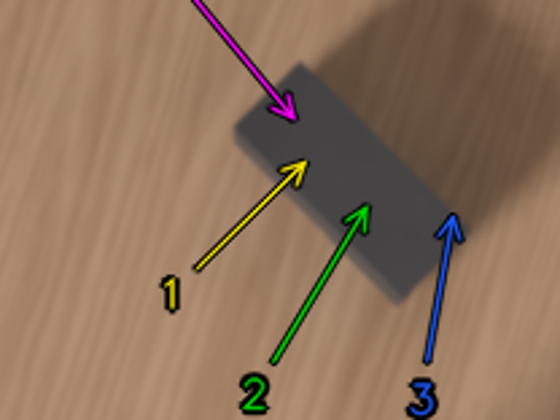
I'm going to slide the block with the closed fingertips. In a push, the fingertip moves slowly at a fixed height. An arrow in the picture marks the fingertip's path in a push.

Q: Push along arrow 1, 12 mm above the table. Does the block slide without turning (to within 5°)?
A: No.
